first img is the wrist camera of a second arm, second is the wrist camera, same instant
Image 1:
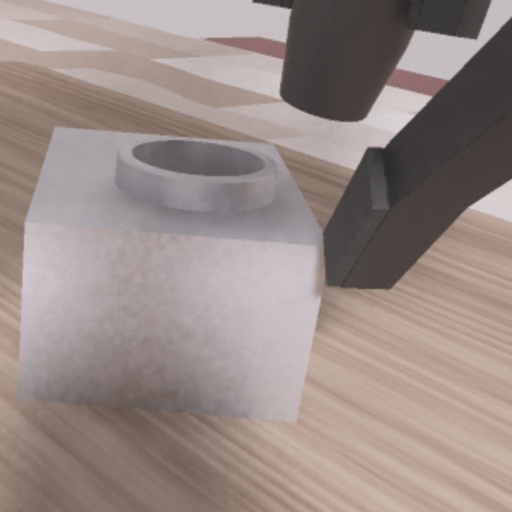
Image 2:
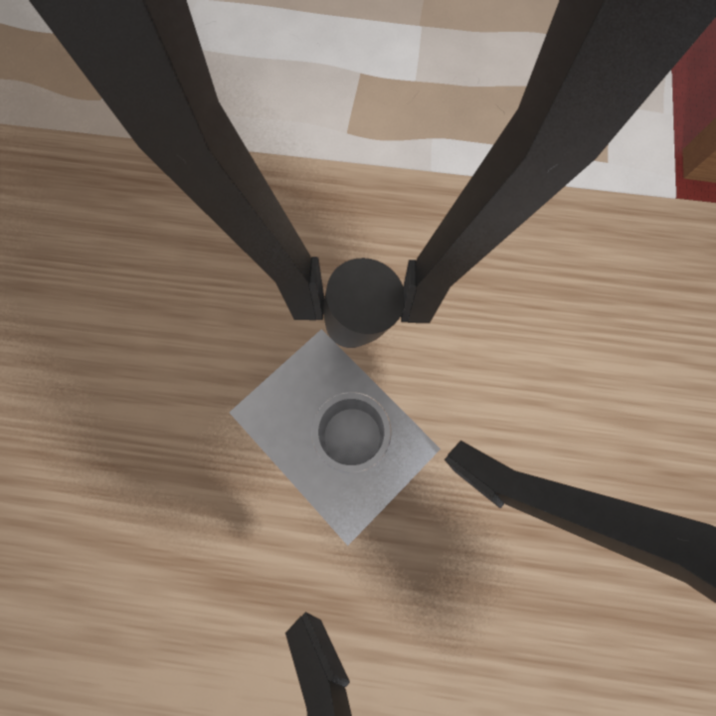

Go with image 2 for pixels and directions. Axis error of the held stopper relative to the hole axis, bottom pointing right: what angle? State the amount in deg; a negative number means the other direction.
-11
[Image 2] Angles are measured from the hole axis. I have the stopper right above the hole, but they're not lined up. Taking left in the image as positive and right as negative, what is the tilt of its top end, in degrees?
-11°
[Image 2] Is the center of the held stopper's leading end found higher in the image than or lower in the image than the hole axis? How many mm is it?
Higher, 42.0 mm
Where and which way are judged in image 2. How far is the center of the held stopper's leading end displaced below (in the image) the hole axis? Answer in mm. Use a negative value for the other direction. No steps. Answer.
-42.0
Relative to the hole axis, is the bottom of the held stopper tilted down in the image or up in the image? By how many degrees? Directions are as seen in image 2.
Up, 1°
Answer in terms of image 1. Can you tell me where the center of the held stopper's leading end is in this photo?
(322, 103)
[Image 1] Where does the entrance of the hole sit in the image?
(198, 157)
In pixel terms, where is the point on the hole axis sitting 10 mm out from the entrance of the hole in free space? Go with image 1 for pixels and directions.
(204, 104)
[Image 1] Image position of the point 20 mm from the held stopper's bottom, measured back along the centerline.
(355, 11)
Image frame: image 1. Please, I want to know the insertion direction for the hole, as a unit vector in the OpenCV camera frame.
[-0.07, 0.89, 0.46]
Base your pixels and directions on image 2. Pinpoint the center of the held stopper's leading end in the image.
(349, 324)
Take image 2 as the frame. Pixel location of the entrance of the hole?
(351, 431)
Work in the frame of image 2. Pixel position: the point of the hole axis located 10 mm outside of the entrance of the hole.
(350, 429)
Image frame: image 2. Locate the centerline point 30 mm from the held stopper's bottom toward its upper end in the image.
(365, 297)
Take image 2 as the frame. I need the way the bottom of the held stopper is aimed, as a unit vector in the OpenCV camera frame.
[-0.19, 0.23, 0.96]
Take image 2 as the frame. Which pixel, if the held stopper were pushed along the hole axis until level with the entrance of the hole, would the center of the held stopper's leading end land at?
(350, 329)
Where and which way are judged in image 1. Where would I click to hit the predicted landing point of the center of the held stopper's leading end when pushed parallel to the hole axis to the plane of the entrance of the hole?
(317, 132)
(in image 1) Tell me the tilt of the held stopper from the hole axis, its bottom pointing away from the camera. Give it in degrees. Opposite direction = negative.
7
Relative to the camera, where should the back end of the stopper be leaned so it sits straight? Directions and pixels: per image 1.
Away from the camera
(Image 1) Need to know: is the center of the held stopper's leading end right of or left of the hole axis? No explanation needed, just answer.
Right
